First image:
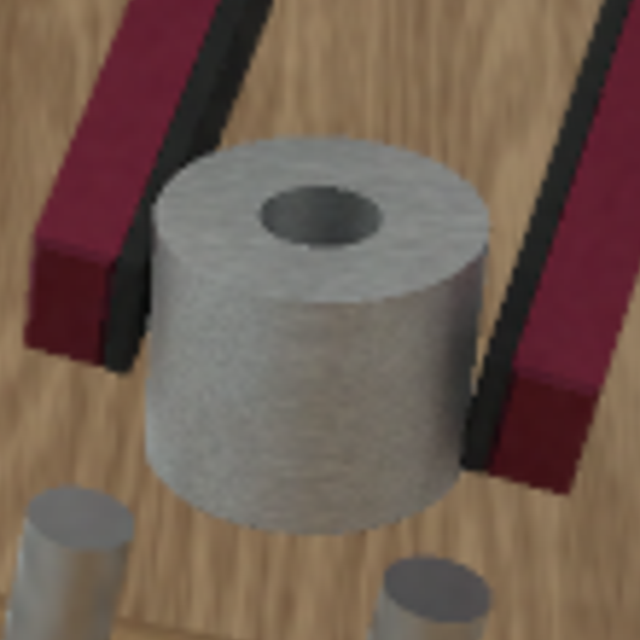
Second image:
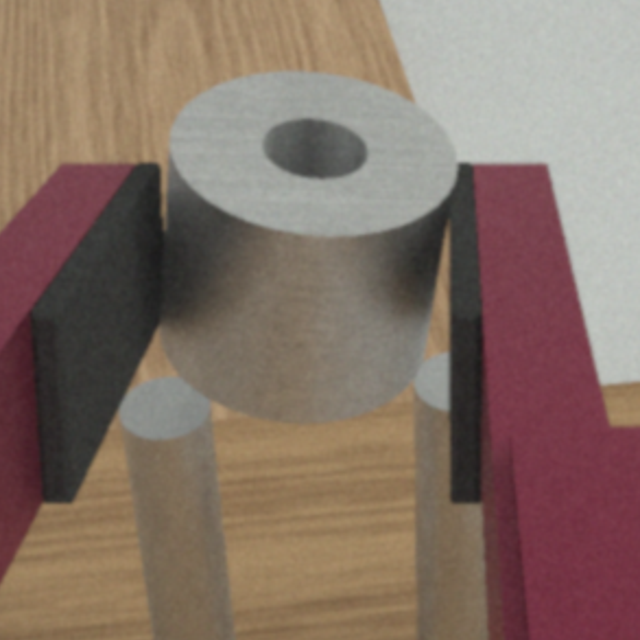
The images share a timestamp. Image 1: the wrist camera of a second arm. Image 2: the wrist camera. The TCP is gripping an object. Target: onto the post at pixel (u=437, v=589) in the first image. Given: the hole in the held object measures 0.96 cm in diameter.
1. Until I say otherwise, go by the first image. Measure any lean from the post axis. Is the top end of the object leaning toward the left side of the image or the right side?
Left side
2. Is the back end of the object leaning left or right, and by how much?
Left, 8°
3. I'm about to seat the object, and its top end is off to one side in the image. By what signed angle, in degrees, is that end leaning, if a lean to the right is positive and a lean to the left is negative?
-8°
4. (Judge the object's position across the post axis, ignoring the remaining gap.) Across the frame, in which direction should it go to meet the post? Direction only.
right
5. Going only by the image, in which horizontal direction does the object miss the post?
Leftward
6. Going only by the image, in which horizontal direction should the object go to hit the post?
Rightward
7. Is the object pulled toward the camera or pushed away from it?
pushed
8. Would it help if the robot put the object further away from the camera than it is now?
No
